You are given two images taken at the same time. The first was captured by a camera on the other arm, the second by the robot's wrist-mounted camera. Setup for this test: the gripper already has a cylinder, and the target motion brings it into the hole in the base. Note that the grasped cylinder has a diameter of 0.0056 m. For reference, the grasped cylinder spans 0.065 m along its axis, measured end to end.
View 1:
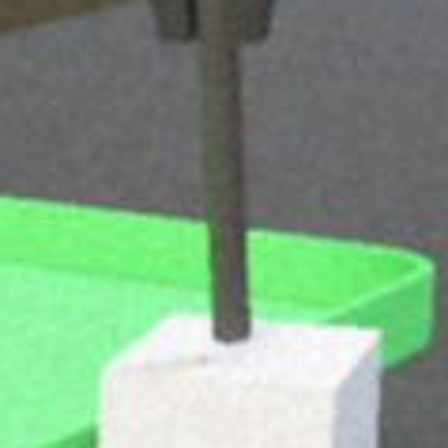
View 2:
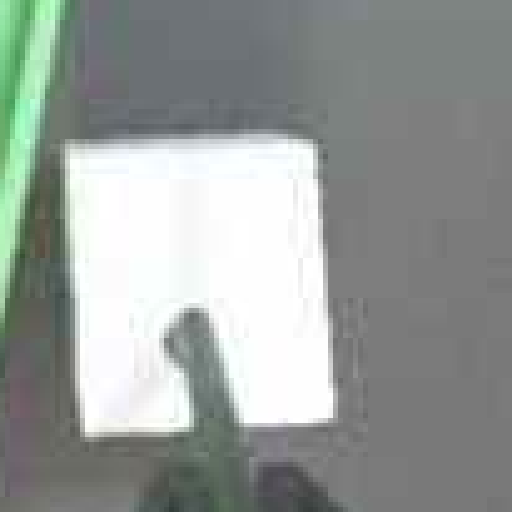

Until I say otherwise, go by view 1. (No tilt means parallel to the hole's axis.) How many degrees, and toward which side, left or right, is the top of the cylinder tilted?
5 degrees, left
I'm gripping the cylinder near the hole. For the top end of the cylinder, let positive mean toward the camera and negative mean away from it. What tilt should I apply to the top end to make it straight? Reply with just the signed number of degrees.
-8
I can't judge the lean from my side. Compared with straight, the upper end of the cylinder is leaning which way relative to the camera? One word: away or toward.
toward
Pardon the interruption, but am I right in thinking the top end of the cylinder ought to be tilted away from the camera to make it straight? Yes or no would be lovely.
Yes
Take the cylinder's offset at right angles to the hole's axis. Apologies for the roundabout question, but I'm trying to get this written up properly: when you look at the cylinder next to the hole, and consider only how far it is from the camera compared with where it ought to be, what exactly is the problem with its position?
It's too far from the camera
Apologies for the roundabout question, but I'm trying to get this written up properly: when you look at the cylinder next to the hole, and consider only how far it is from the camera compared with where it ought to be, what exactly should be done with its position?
Move it closer to the camera
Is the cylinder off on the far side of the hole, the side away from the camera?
Yes
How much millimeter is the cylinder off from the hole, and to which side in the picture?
1 mm to the right
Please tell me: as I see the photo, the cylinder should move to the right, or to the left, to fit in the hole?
To the left
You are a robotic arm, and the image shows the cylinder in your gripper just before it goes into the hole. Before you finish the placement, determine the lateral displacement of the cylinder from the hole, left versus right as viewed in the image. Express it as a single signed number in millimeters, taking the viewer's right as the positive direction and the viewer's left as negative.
+1 mm
